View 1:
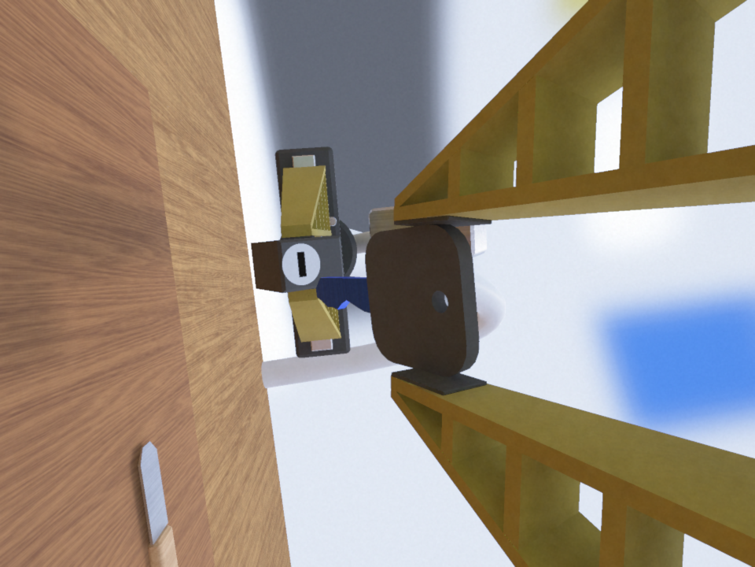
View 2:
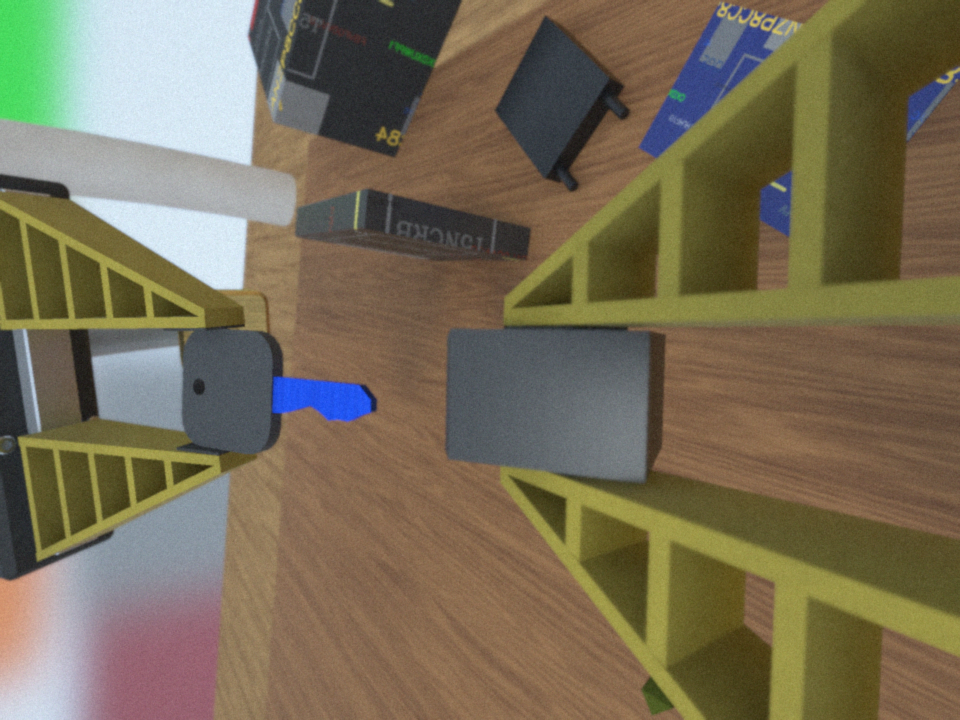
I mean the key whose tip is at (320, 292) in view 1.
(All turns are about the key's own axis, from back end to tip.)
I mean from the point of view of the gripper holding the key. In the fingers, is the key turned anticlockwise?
Yes
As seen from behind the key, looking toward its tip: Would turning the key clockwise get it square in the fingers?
Yes
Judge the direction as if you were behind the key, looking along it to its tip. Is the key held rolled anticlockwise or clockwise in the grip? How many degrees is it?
Anticlockwise, 6.8°
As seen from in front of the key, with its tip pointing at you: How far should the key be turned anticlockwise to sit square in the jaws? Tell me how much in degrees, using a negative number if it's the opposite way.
6.8
